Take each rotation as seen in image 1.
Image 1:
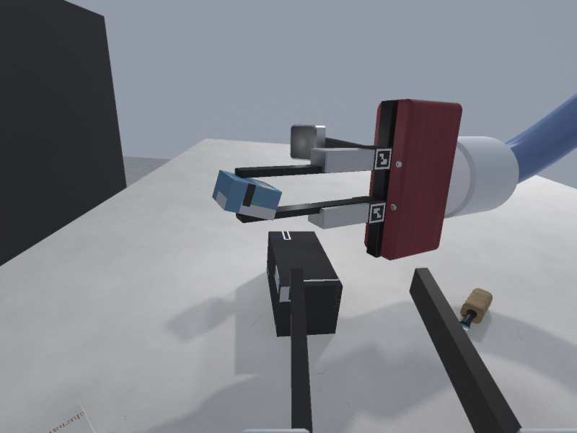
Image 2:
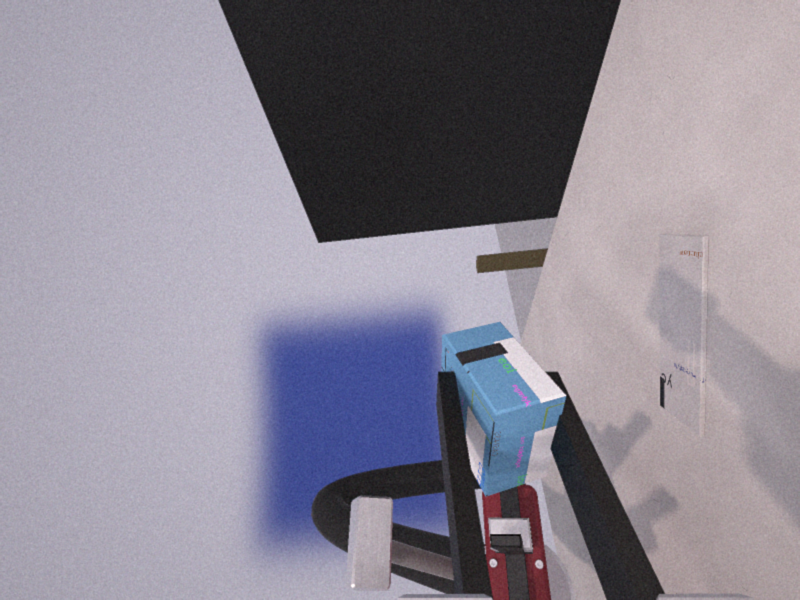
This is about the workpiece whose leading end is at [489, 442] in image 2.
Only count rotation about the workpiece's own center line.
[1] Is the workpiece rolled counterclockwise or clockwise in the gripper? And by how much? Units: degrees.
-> clockwise, 17.6°
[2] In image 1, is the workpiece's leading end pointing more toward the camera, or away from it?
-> toward
